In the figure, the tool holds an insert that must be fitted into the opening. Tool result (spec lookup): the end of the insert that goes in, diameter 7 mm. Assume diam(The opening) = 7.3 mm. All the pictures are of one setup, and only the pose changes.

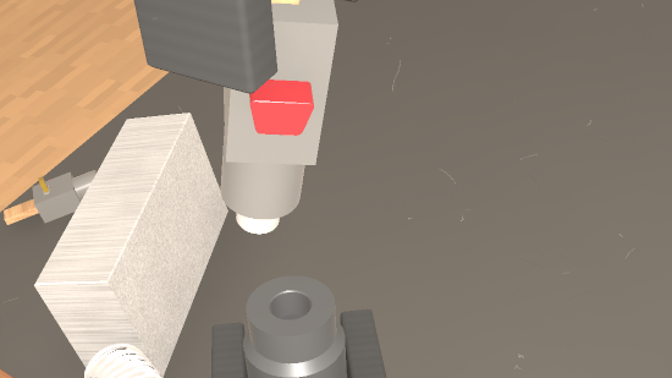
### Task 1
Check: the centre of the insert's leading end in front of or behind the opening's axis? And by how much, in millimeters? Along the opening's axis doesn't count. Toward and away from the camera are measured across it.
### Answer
Behind, 0.5 mm
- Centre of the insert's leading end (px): (257, 219)

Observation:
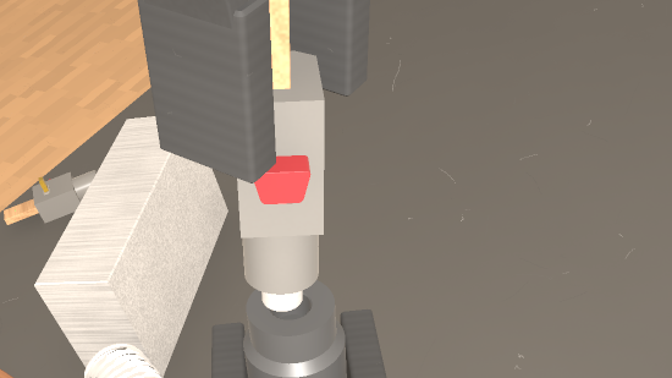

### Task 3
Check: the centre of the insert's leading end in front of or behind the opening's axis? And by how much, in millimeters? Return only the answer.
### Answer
In front, 1.5 mm
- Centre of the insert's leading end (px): (282, 299)

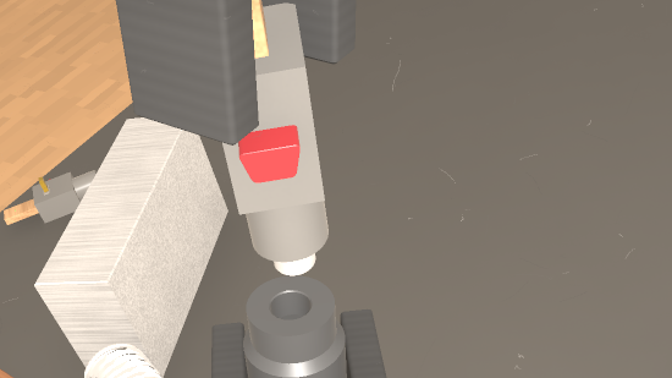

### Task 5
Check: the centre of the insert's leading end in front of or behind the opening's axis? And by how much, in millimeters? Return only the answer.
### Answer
In front, 1.2 mm
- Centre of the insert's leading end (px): (295, 261)

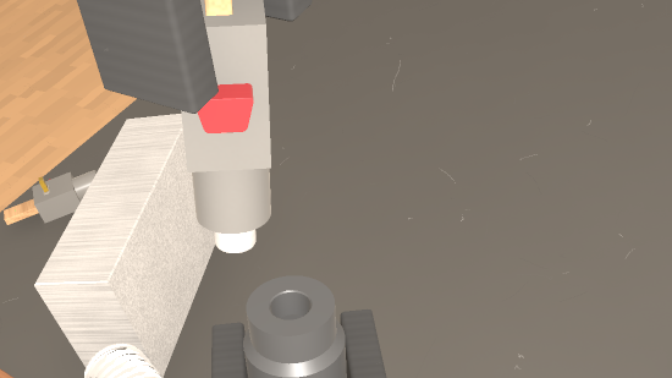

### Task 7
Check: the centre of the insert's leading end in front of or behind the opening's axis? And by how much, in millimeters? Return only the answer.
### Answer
Behind, 4.8 mm
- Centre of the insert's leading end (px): (235, 242)

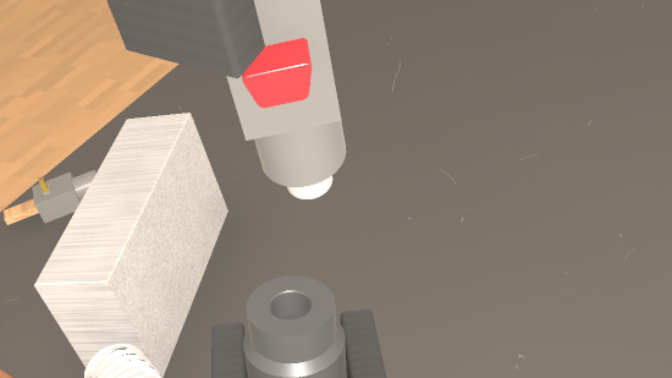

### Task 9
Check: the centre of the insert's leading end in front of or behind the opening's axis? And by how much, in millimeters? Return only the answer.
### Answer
In front, 3.5 mm
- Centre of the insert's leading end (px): (310, 183)

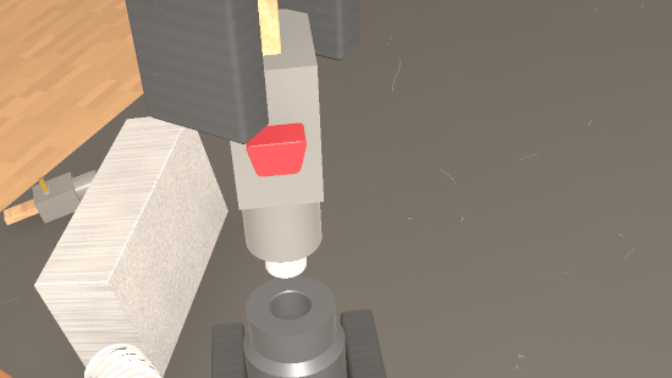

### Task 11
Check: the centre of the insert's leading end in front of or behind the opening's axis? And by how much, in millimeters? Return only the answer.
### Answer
0.0 mm
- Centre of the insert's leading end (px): (286, 265)

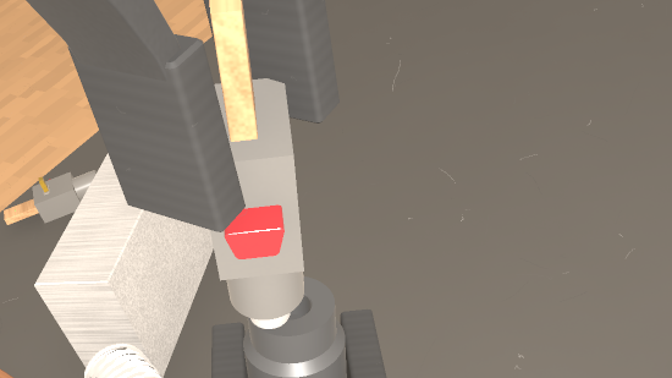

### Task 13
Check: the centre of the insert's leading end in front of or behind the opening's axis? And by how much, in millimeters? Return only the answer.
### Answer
In front, 4.3 mm
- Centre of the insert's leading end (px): (270, 314)
